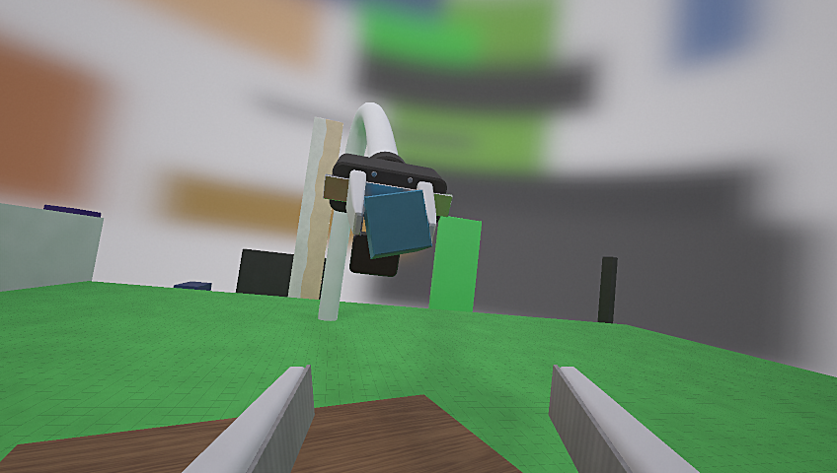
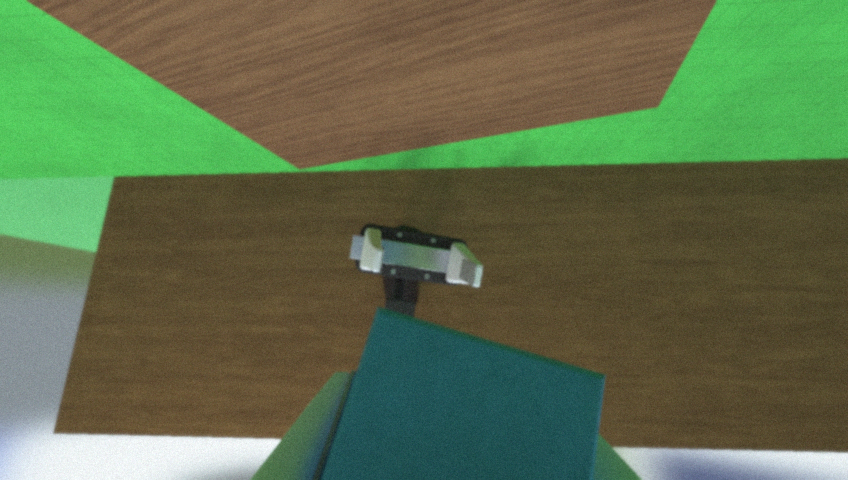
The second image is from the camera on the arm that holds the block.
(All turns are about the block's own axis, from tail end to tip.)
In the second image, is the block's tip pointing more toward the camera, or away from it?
Away
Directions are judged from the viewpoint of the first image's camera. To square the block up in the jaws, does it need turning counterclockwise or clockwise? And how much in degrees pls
Clockwise, 16°
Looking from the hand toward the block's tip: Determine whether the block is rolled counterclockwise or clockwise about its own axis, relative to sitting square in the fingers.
Clockwise
